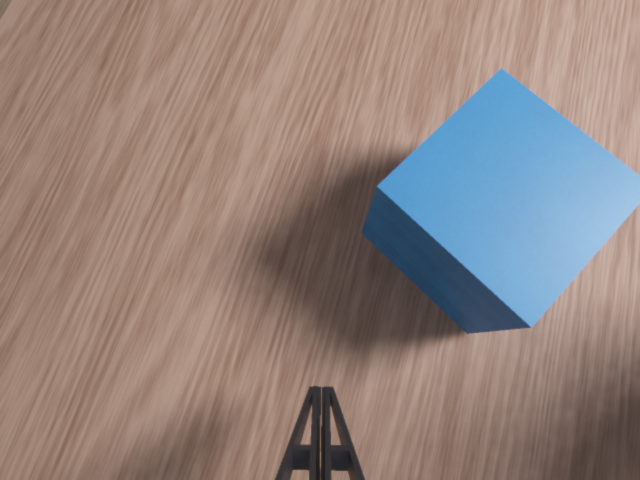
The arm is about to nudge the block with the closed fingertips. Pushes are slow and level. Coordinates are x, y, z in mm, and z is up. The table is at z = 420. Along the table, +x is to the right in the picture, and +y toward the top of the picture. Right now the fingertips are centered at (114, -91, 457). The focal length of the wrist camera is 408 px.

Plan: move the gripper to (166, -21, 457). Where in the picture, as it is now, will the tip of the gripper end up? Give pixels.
(458, 198)

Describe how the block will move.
It slides, and turns clockwise by about 15° (seen from above).

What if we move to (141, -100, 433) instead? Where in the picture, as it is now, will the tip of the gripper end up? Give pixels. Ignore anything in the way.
(391, 411)

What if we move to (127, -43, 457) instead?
(357, 253)

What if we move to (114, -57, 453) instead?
(321, 293)

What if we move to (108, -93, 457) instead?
(303, 396)

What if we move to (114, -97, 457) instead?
(321, 411)

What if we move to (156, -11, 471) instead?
(439, 154)

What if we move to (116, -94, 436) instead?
(326, 395)
